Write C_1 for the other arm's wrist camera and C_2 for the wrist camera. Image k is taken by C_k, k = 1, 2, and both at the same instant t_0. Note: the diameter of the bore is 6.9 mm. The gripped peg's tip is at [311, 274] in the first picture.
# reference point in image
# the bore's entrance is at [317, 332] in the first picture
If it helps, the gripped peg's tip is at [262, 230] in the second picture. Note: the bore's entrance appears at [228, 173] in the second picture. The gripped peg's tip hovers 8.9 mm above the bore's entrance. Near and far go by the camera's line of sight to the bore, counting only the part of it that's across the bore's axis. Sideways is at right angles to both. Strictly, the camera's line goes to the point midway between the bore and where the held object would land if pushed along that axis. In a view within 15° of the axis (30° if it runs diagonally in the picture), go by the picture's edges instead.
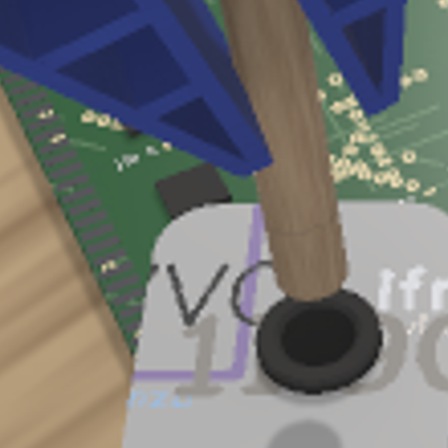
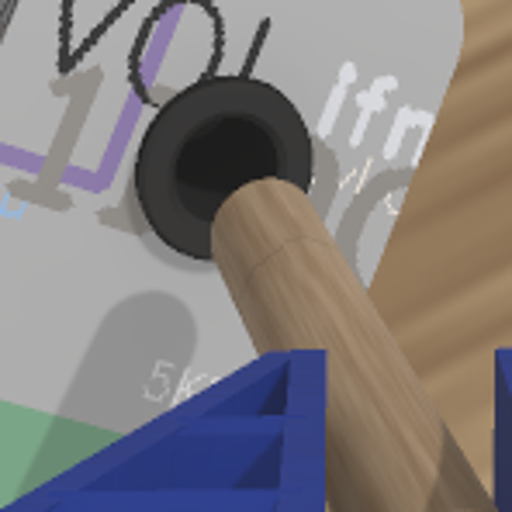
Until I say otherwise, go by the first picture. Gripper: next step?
Move the gripped peg 0.5 mm left. Then guide it straight in.
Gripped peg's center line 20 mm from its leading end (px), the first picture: [285, 127]
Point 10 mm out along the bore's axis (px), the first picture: [303, 265]
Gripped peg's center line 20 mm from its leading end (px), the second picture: [342, 380]
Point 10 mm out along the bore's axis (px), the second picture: [258, 232]
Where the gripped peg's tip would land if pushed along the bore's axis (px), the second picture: [235, 178]
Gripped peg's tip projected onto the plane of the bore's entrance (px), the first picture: [324, 333]

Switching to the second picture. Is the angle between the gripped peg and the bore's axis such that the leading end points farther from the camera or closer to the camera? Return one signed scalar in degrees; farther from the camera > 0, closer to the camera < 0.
-1

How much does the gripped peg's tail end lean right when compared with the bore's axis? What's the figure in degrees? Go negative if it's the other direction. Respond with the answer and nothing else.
0
